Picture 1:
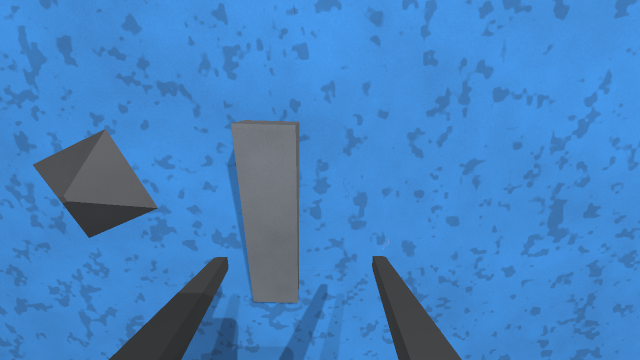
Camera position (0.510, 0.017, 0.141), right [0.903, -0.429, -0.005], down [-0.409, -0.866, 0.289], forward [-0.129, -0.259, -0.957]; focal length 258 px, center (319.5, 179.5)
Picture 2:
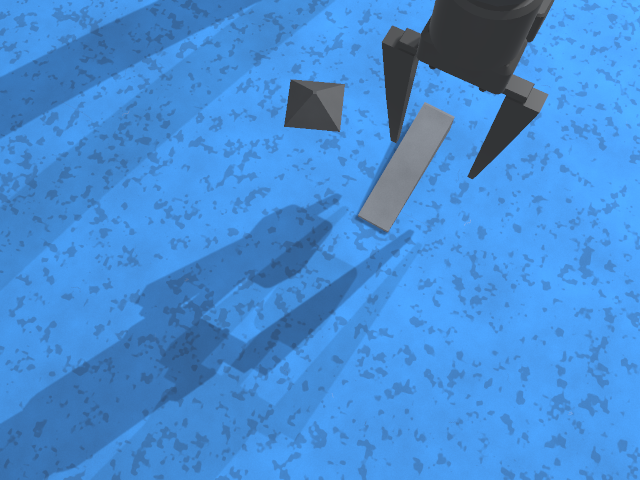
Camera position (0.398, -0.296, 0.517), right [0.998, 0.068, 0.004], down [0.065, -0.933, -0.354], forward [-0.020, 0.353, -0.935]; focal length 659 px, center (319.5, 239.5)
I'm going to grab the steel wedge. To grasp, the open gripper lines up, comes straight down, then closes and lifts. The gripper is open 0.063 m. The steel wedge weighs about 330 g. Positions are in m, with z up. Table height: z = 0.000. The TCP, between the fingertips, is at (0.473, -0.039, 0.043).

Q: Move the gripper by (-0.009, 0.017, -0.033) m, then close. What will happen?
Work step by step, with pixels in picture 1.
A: Open fingertips: (218, 207) and (333, 206)
Their height above the table: 0.010 m
Way in: clear.
The fingers overlap it by 0.005 m from their tips.
Width at the pads: 0.028 m
Once gripped, the pads press on it head-on.
Weight: about 330 g
Center of mass: (271, 201), 0.002 m horizontally from the middle of where it's gripped
The pads can hold that.
Answer: It's held firmly, and lifts cleanly.

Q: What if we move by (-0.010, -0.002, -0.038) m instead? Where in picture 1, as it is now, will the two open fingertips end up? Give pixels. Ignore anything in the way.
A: (237, 232) and (345, 231)
